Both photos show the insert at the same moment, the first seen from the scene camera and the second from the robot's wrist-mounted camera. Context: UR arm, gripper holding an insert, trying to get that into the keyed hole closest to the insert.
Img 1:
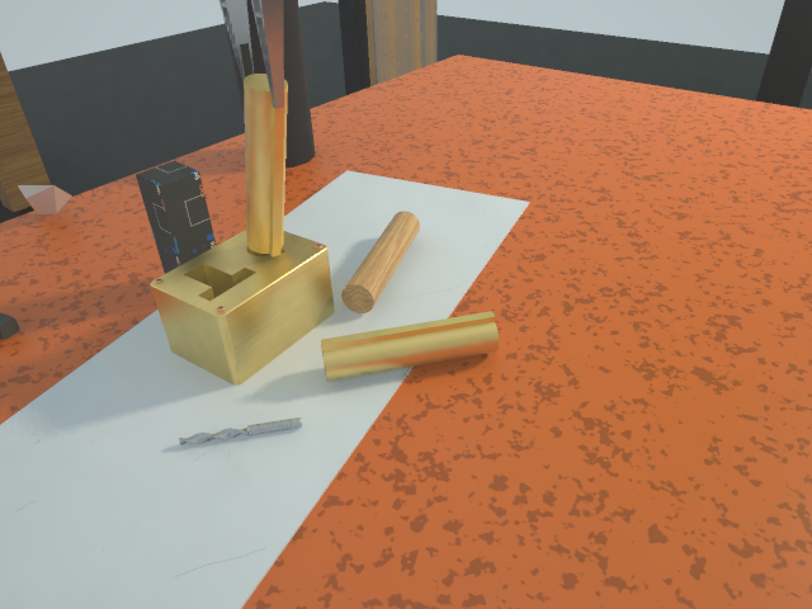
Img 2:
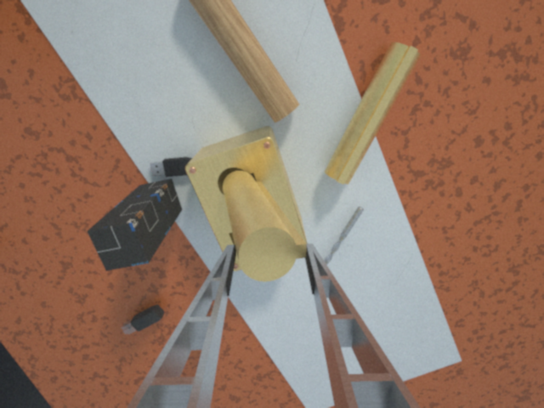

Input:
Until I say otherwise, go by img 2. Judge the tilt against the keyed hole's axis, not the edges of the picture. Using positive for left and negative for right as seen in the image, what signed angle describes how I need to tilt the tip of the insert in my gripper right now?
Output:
-9°
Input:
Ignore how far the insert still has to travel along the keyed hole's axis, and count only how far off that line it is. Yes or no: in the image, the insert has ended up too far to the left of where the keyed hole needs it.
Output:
No
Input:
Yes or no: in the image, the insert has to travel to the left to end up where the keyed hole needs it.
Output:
Yes
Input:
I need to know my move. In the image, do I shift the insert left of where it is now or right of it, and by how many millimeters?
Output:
Left of it, 4.2 mm
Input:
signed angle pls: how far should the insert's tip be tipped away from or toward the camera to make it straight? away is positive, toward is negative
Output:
-8°
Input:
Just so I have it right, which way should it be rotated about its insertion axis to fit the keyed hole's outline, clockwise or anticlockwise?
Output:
Anticlockwise
